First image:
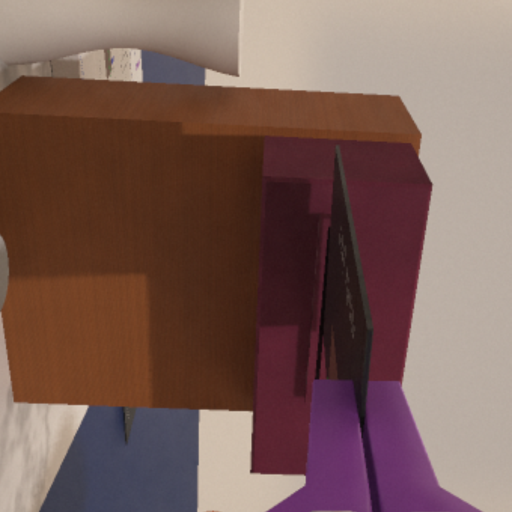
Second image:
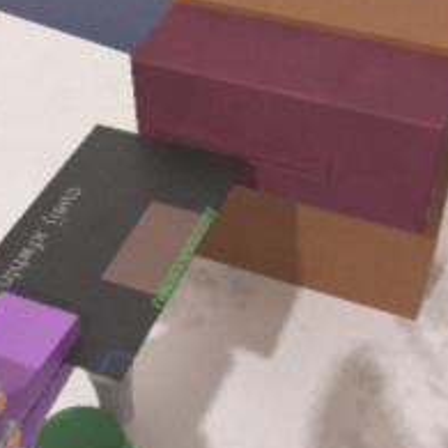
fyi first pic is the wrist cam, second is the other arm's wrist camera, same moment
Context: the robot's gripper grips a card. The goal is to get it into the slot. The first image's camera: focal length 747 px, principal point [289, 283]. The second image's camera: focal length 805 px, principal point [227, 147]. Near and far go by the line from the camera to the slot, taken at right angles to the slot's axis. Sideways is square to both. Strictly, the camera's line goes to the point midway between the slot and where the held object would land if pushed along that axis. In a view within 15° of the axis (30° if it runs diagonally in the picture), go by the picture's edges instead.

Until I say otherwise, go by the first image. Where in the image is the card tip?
[330, 246]
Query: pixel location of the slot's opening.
[322, 317]
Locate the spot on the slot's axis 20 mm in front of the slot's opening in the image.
[326, 357]
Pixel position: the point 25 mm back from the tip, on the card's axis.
[335, 292]
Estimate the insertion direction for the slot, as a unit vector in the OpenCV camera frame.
[-0.01, -0.47, 0.88]
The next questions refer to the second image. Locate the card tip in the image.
[169, 141]
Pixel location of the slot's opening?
[237, 153]
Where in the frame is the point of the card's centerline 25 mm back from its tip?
[135, 191]
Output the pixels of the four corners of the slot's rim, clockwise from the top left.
[163, 133], [316, 172], [315, 175], [163, 136]
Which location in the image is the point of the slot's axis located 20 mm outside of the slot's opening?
[213, 194]
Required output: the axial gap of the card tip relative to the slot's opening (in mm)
2.4
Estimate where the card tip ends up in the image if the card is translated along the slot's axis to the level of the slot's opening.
[172, 137]
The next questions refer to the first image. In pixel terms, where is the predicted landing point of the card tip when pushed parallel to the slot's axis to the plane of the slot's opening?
[330, 242]
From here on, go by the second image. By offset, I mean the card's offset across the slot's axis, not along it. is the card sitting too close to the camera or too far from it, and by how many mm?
too far from the camera, 9.8 mm
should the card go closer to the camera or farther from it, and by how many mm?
closer to the camera, 9.8 mm
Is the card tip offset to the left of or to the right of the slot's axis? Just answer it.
left
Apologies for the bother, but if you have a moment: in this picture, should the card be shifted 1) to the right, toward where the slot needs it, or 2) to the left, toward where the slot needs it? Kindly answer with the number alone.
1
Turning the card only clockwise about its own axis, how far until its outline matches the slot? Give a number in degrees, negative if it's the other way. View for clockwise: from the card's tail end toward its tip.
1
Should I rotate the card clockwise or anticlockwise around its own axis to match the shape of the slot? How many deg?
1° clockwise
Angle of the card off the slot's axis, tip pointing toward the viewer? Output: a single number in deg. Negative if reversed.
1
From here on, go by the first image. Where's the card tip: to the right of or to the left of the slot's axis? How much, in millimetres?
4.4 mm right
